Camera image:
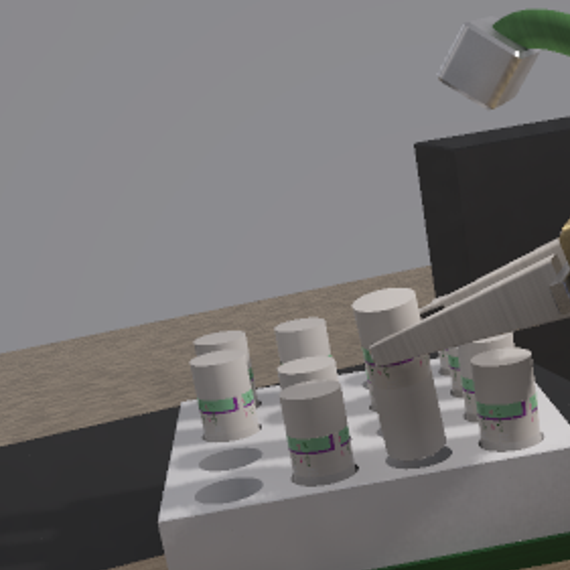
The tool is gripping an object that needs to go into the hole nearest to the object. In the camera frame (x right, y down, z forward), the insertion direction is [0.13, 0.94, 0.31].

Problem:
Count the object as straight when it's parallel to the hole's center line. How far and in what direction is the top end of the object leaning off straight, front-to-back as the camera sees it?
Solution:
6.4° toward the camera

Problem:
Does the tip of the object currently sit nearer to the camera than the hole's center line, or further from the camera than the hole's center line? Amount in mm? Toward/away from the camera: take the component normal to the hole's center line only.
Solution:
Unclear from this view: somewhere between 8.0 mm nearer and 3.0 mm further. I'd look again from closer, or from another side.

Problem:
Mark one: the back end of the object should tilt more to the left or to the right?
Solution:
right

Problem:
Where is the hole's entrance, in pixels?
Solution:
(418, 456)

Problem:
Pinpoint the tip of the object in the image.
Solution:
(417, 447)

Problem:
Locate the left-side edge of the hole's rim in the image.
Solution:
(385, 461)

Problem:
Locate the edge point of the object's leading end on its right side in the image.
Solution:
(443, 442)

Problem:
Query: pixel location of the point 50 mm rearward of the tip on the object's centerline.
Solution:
(392, 339)

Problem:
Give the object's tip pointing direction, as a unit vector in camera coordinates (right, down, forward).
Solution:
[0.18, 0.89, 0.42]

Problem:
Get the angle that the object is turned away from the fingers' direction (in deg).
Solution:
74.9°

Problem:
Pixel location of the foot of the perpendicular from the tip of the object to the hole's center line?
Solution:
(417, 446)

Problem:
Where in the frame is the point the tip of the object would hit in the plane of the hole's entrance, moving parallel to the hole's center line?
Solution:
(418, 457)

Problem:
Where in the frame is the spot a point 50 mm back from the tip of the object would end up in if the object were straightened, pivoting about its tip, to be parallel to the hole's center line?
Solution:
(399, 334)
